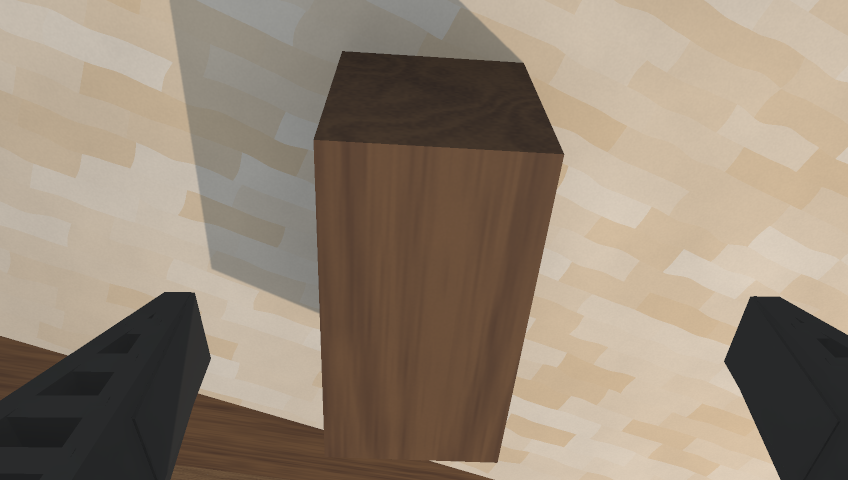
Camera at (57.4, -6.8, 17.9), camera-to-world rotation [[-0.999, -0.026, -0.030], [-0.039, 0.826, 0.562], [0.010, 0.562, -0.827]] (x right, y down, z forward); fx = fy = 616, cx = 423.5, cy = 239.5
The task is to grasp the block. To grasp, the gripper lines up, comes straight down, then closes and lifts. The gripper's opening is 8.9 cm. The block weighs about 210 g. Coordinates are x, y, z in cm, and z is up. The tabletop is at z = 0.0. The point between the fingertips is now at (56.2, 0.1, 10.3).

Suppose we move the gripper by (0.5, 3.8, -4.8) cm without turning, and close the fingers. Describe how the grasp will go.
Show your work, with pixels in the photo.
Open fingertips: (258, 308) and (592, 311)
Their height above the table: 5.5 cm
Way in: clear.
The fingers overlap it by 0.6 cm from their tips.
Width at the pads: 5.3 cm
Once gripped, the pads press on it head-on.
Weight: about 210 g
Center of mass: (422, 263), 0.3 cm horizontally from the middle of where it's gripped
The pads can hold that.
Answer: It's held firmly, and lifts cleanly.

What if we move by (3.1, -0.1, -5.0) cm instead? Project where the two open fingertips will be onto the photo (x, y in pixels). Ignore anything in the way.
(127, 173) and (514, 178)

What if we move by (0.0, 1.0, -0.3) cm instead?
(217, 356) and (711, 359)

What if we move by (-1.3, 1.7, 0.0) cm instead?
(291, 397) and (776, 400)

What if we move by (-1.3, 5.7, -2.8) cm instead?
(324, 420) and (668, 421)

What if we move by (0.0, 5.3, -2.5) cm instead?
(267, 416) and (624, 417)

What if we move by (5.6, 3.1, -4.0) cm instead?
(41, 303) and (404, 305)
